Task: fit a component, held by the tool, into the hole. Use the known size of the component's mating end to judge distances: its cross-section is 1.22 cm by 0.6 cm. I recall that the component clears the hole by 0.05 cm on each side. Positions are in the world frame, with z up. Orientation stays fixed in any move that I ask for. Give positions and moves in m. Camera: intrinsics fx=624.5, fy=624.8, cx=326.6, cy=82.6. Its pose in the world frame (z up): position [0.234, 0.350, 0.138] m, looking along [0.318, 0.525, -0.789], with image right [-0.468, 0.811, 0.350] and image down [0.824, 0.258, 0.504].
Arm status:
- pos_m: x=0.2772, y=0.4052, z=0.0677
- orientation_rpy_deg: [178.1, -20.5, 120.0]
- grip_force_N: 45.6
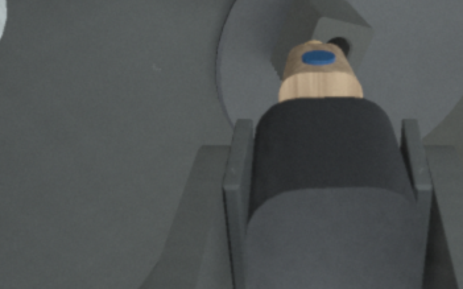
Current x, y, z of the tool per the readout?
x=0.2772, y=0.4052, z=0.0677

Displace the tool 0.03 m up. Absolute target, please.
x=0.2772, y=0.4052, z=0.0977

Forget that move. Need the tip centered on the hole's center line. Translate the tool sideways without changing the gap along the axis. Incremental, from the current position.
x=-0.0003, y=0.0060, z=0.0000
